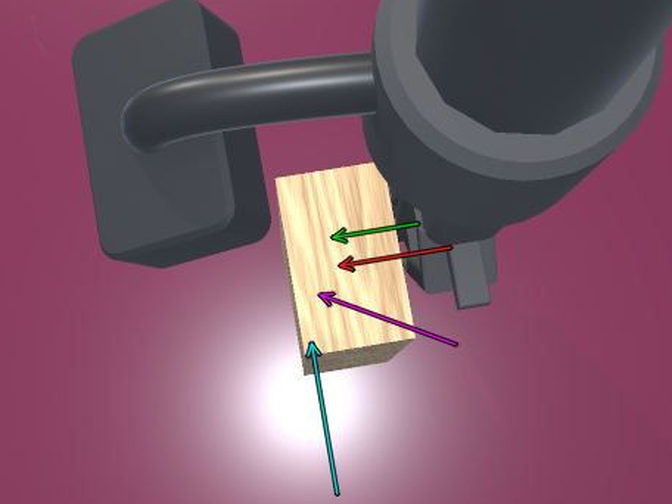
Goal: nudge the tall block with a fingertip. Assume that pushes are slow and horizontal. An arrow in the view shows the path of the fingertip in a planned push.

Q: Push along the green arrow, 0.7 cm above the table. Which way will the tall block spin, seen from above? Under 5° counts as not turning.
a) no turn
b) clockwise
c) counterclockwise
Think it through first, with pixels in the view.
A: The push goes from (418, 223) to (333, 237).
In the view, it goes mostly left.
The center of mass is at (338, 281). Projected to the push's height, it's at (334, 297).
The push's line passes above the center of mass.
Pushing left, above the center of mass, turns it counterclockwise.
Answer: c
